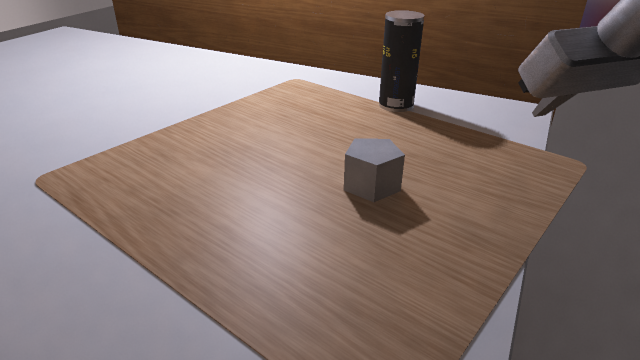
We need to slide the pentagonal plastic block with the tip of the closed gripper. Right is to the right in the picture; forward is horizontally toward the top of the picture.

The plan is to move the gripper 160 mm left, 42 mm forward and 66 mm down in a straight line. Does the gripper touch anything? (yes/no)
no
